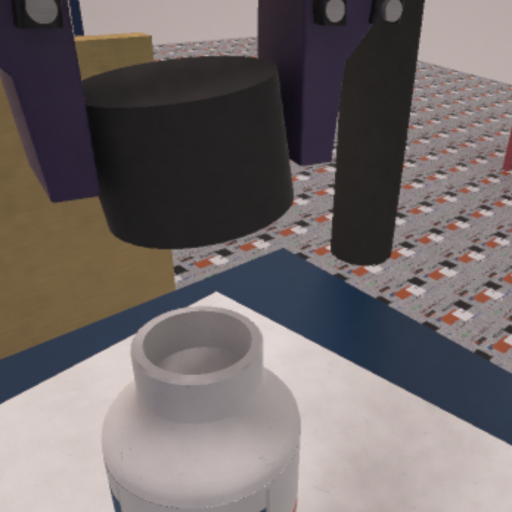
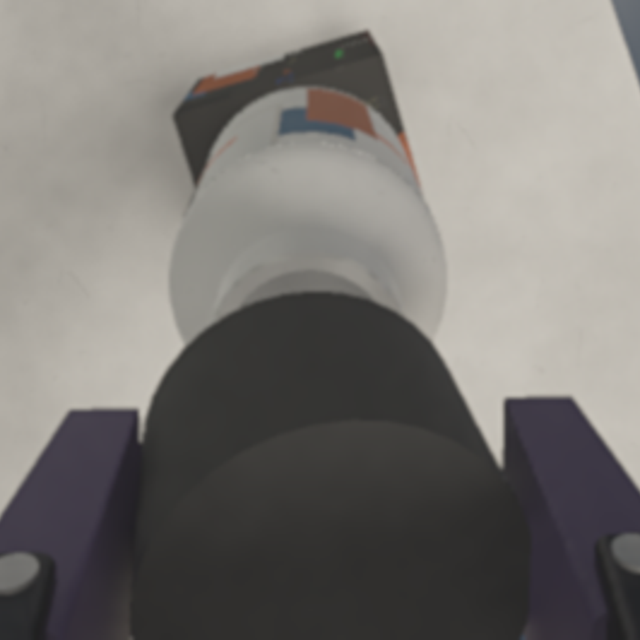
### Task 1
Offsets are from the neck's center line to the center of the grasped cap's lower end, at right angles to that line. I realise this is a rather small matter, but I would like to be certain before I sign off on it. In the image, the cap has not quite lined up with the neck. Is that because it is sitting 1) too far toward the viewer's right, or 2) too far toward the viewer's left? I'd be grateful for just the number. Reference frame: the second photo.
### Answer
2
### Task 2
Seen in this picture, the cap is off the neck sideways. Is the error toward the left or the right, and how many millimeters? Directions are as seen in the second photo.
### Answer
Toward the left, 0.7 mm
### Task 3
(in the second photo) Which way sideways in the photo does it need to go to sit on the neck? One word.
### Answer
right
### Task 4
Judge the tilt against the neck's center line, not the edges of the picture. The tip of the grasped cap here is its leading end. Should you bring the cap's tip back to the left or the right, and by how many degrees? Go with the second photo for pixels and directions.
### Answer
The right, 8°
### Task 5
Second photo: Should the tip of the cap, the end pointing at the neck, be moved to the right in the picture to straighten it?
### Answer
Yes
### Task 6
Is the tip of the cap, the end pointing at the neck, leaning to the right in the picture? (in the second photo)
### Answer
No
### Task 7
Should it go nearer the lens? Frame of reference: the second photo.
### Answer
No
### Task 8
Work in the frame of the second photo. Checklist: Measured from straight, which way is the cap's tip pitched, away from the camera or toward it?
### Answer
The tip is pitched 4° toward the camera.
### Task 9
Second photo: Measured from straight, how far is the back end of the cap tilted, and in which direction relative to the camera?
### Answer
4°, away from the camera
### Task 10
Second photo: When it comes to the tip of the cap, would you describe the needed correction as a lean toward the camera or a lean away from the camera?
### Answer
Away
